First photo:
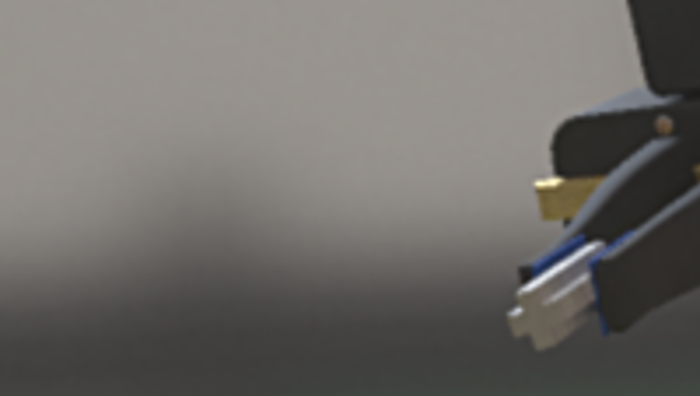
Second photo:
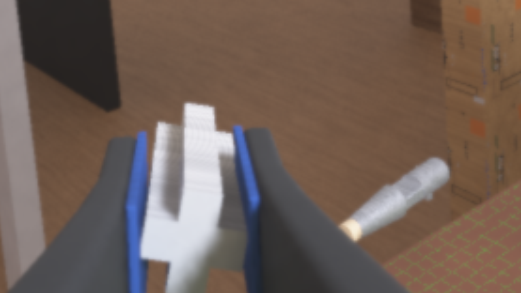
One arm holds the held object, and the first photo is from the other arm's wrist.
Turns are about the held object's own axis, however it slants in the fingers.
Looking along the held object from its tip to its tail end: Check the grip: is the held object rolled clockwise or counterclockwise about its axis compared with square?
Counterclockwise
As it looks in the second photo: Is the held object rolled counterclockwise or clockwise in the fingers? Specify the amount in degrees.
Clockwise, 12°
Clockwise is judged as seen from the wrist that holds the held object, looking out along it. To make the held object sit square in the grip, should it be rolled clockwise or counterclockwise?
Counterclockwise
